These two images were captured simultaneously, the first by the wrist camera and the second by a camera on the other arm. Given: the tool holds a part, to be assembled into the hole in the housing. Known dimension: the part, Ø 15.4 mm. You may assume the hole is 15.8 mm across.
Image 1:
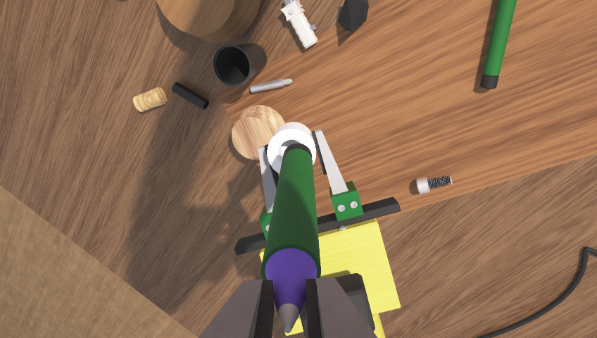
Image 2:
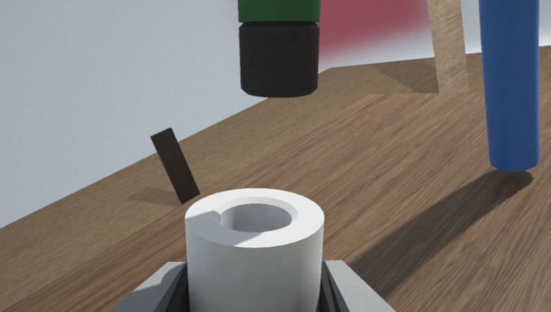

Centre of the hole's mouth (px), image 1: (291, 153)
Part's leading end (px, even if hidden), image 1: (297, 156)
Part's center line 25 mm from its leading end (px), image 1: (296, 170)
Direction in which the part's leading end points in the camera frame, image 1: [0.01, -0.30, 0.96]
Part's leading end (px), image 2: (279, 92)
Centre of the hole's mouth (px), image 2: (255, 212)
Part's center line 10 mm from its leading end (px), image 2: (279, 39)
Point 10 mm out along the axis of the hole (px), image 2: (255, 168)
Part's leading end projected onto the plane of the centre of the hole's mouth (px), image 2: (276, 209)
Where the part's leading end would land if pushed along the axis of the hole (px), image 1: (298, 148)
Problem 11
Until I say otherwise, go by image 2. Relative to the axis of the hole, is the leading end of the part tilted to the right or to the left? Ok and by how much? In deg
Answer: Right, 1 degree
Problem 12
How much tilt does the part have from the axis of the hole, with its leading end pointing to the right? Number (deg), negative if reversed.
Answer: 1
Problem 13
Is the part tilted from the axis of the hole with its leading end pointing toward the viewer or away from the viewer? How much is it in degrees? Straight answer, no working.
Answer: Away, 4 degrees
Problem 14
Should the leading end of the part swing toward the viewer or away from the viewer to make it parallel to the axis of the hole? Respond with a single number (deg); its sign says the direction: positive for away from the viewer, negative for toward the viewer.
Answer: -4
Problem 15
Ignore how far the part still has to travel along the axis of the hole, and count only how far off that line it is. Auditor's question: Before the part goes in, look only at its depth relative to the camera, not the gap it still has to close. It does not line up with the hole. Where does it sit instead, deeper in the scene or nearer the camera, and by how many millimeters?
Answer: Deeper in the scene, 1.7 mm
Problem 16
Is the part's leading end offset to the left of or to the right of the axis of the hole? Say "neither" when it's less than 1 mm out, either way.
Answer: Right
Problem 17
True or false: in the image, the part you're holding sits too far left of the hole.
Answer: False
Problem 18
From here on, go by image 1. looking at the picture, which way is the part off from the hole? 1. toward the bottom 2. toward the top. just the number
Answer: 2
